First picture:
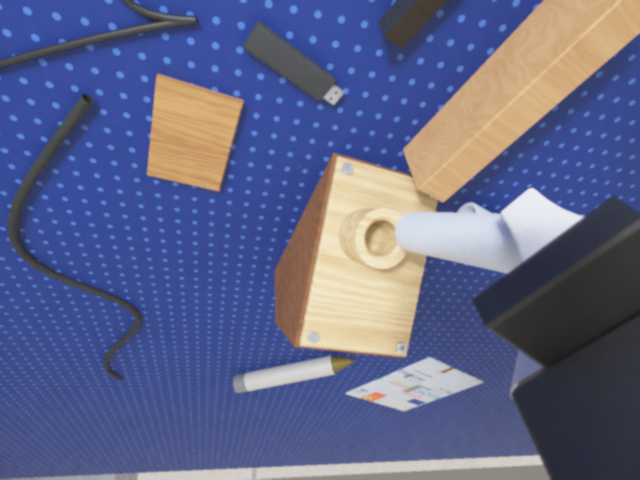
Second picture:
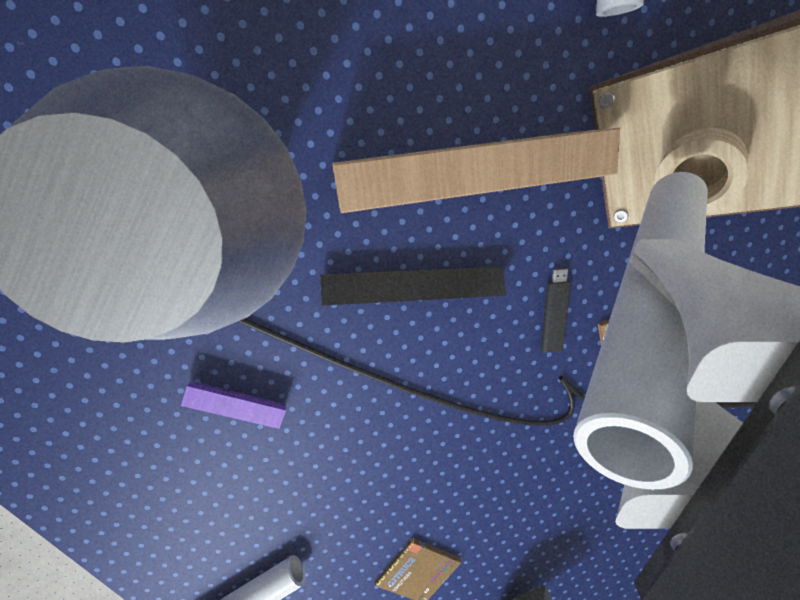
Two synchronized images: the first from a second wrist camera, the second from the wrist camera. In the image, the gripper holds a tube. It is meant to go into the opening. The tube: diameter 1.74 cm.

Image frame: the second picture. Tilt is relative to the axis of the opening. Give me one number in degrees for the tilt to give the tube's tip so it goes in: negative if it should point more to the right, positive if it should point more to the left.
-2°
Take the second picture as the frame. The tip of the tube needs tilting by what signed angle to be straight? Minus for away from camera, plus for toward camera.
-3°
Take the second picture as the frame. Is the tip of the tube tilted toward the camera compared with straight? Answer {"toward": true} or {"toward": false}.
{"toward": true}
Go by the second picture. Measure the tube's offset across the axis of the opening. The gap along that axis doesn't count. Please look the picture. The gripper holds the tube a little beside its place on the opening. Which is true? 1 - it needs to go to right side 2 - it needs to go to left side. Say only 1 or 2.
1
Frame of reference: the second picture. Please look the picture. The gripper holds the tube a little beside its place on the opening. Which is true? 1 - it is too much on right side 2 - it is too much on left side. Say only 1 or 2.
2
